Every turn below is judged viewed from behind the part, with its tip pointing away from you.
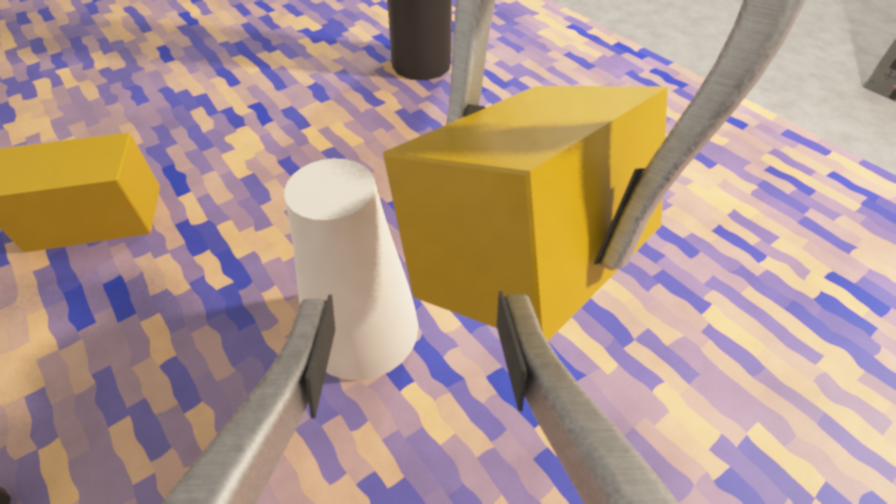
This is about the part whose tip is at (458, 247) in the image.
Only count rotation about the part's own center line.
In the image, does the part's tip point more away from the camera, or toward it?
Toward
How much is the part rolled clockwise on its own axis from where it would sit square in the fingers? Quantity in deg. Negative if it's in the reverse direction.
16
